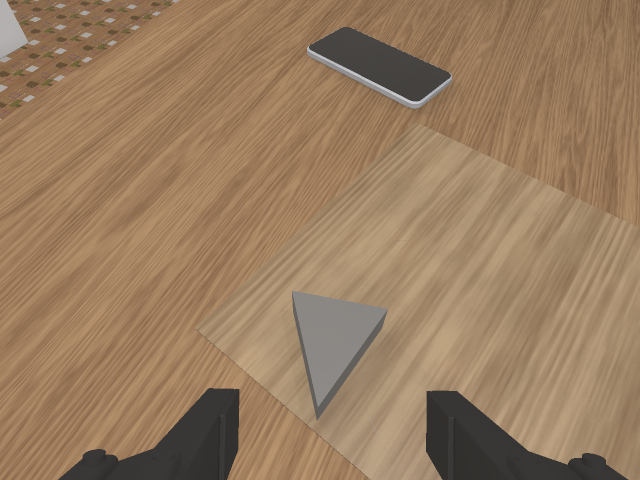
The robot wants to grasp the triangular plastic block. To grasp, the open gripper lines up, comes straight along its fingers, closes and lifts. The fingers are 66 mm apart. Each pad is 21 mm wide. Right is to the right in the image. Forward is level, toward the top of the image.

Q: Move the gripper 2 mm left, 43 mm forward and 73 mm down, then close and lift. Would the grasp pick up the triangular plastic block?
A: No.

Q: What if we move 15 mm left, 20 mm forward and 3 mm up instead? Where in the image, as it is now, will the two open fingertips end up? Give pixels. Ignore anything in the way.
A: (204, 360) and (380, 362)

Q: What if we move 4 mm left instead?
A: (227, 419) and (414, 421)

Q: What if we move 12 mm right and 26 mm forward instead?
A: (278, 348) and (447, 351)

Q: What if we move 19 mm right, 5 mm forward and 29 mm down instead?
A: (295, 425) and (453, 427)
